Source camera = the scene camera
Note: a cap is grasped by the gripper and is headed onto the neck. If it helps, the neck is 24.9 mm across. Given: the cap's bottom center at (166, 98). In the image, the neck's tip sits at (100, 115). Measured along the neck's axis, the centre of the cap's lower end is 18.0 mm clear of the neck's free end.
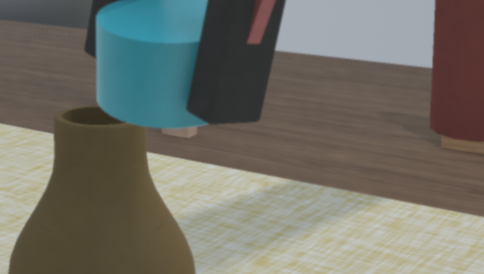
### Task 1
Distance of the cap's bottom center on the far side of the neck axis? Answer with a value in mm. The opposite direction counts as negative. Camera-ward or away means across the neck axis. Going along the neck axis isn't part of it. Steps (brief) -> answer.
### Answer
Bottom at (166, 98), neck at (100, 115)
Gap along the axis ≈ 18.0 mm
Pushed straight on, it lands at (166, 182)
Its miss has a component of 66.0 px toward the camera
Scale that way ≈ 1.14 px/mm
Offset = 66.0 / 1.14 = 57.9 mm
So: -57.9
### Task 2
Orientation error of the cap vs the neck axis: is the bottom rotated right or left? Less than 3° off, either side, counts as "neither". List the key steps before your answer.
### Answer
Bottom at (166, 98)
10 mm back along its center line: (167, 53)
If it were straight, that would be at (166, 51)
The difference has a component of 0.5 px right
At about 4.89 px/mm, that's 0.5 / 4.89 = 0.1 mm
Its top leans asin(0.1 / 10) = 1° that way, so its bottom points left
So: neither
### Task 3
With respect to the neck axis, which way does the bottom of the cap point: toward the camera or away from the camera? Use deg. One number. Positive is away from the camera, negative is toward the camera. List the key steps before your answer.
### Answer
If it were straight, the cap would be seen about 77° from end-on
It's seen about 66° from end-on
Its top leans 77 - 66 = 11° toward the camera, so its bottom points away from the camera
So: 11
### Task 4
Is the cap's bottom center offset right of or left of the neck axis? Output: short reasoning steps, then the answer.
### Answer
Bottom at (166, 98), neck at (100, 115)
Gap along the axis ≈ 18.0 mm
Pushed straight on, it lands at (166, 182)
Its miss has a component of 65.4 px right
Scale that way ≈ 4.2 px/mm
Offset = 65.4 / 4.2 = 15.6 mm
So: Right
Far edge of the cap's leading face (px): (164, 72)
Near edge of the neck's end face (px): (98, 126)
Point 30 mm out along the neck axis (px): (98, 3)
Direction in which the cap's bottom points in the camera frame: [0.01, 0.94, 0.34]
